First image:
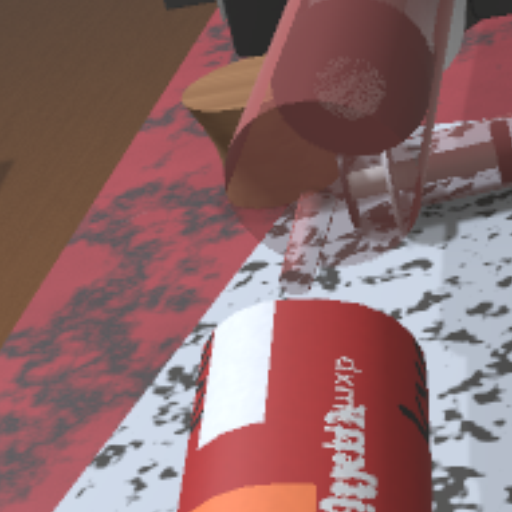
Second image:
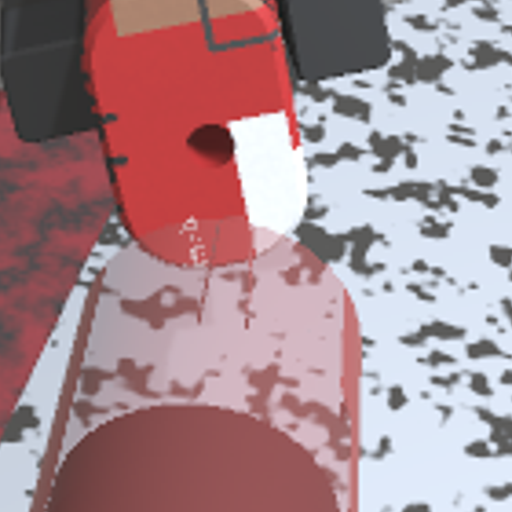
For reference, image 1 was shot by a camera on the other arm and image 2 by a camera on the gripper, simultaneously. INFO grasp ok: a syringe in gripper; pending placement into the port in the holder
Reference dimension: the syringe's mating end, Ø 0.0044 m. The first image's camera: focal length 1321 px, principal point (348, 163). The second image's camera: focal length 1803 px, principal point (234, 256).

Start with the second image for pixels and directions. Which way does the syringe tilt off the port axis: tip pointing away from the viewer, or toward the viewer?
toward

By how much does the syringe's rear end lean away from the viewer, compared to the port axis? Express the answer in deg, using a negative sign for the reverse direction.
3

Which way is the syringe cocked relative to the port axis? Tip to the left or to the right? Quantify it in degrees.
7° right

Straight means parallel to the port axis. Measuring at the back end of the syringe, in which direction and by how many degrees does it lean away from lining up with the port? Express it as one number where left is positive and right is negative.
+7°

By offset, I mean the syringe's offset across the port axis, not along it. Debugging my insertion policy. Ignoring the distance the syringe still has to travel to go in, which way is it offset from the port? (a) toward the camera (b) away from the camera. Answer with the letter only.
a
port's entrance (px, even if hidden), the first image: (303, 440)
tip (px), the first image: (295, 282)
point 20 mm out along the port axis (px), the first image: (311, 298)
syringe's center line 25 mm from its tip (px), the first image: (330, 155)
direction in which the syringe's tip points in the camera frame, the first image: [-0.14, 0.55, -0.83]
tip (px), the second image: (235, 231)
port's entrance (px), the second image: (210, 146)
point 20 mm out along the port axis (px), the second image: (217, 236)
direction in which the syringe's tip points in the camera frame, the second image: [0.07, -0.52, 0.85]
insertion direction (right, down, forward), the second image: [-0.04, -0.47, 0.88]
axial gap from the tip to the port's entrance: 2.15 cm
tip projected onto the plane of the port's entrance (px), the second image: (226, 135)
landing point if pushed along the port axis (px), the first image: (283, 433)
